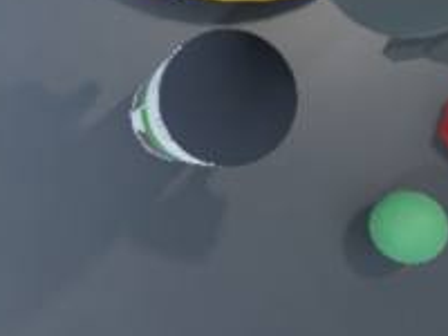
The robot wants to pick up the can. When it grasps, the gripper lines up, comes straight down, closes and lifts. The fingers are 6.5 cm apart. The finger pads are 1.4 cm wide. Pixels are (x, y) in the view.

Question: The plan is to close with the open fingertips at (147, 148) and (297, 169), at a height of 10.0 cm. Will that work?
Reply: No.
